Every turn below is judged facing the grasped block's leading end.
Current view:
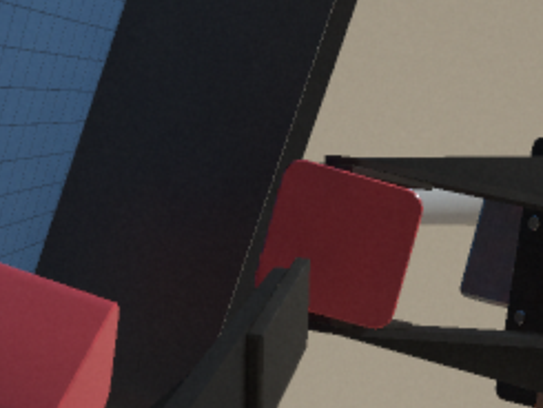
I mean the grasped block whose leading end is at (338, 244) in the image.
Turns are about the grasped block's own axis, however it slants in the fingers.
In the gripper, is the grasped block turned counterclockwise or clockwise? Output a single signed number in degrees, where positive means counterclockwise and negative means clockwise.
-8
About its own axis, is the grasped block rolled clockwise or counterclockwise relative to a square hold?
clockwise
